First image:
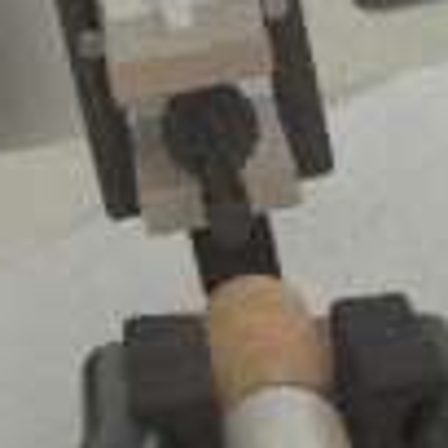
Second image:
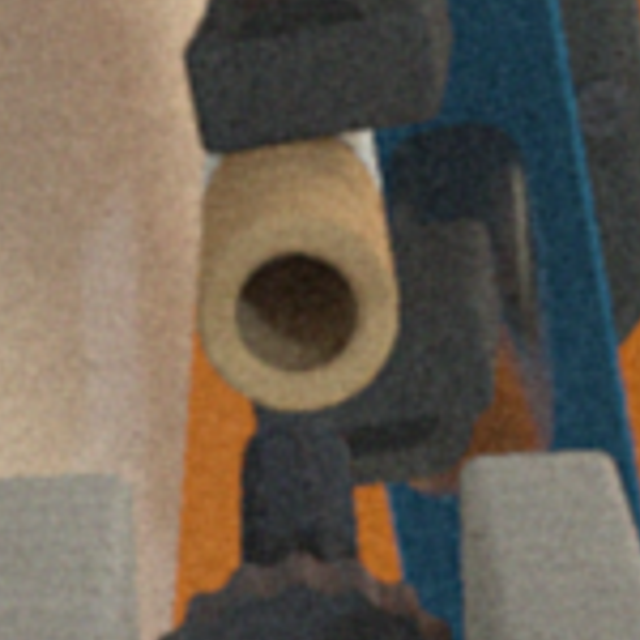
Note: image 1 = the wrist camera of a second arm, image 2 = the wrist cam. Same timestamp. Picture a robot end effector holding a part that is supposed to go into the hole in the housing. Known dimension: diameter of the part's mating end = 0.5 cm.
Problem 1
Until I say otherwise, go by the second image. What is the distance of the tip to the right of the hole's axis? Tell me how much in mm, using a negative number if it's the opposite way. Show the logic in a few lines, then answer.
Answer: Tip at (295, 464), hole at (296, 315)
Gap along the axis ≈ 25.9 mm
Pushed straight in, it lands at (289, 315)
Its miss has a component of 7.2 px to the left
Scale that way ≈ 19.78 px/mm
Offset = 7.2 / 19.78 = 0.4 mm
Final answer: -0.4

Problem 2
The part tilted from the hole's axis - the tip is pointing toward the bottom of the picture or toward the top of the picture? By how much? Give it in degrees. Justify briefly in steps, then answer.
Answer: Tip at (295, 464)
20 mm back along its center line: (302, 617)
If it were straight, that would be at (301, 617)
The difference has a component of 0.7 px toward the bottom of the picture
At about 24.71 px/mm, that's 0.7 / 24.71 = 0.0 mm
Its rear end leans asin(0.0 / 20) = 0° that way
Final answer: 0°
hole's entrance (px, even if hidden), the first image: (254, 325)
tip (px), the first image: (231, 225)
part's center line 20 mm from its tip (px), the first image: (217, 161)
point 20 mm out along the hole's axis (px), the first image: (235, 243)
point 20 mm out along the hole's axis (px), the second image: (302, 426)
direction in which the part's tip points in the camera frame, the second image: [0.02, -0.24, 0.97]
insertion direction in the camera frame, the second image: [0.02, -0.24, 0.97]
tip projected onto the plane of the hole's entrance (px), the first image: (255, 328)
